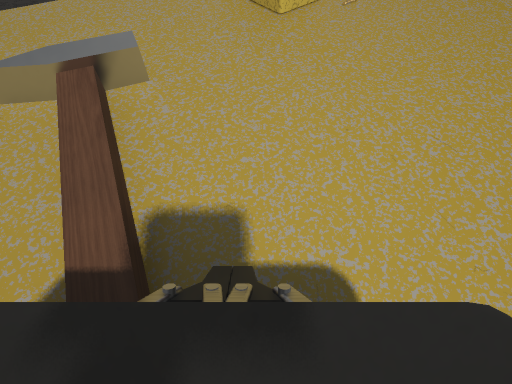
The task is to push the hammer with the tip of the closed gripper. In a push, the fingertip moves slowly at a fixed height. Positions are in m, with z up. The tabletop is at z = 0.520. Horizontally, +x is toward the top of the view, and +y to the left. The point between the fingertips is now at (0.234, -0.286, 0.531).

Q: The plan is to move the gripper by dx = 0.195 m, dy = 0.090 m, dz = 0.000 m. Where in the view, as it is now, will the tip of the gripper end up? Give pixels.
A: (139, 52)

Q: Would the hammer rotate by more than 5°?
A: Yes

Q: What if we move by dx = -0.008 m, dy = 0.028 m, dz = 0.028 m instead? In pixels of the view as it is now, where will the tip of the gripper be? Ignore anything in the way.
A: (145, 269)
